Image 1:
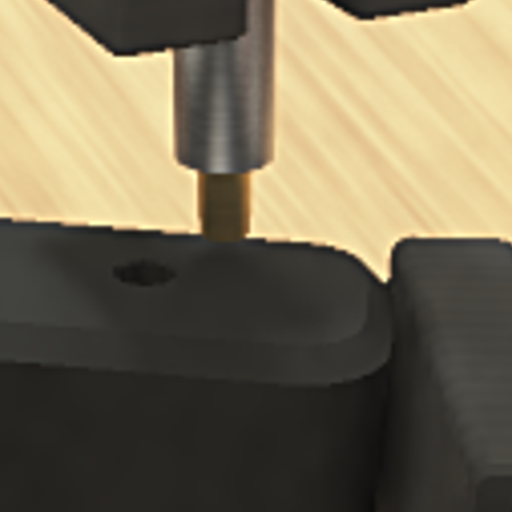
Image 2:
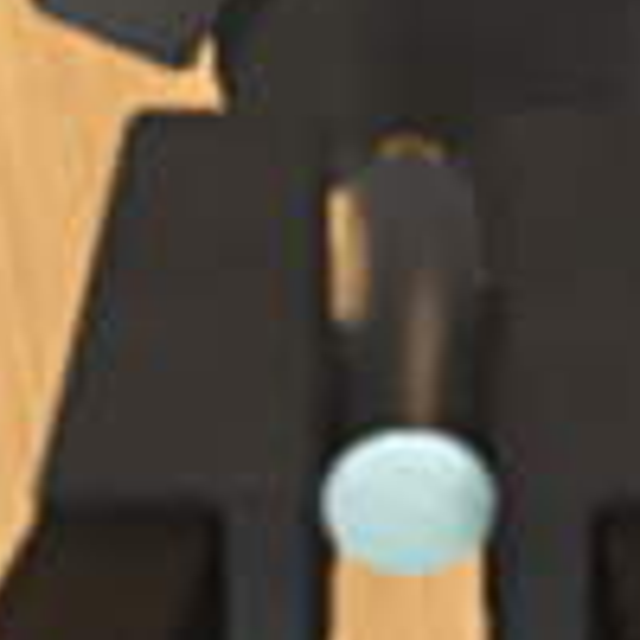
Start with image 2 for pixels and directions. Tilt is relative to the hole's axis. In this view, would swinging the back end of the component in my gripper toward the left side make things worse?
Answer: No
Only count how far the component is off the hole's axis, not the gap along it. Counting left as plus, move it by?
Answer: -6.8 mm
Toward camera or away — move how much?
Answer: 1.3 mm toward the camera.
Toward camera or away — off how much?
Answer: 1.3 mm away from the camera.
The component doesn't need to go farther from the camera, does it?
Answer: No, it doesn't.
